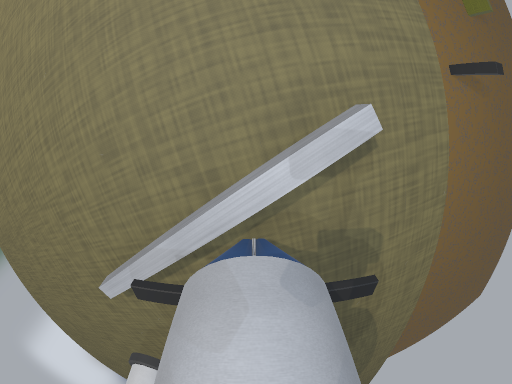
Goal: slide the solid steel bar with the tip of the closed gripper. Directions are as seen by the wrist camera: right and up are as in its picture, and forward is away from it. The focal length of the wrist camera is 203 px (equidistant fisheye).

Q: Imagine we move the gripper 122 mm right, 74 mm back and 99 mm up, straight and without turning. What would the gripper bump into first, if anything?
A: Nothing
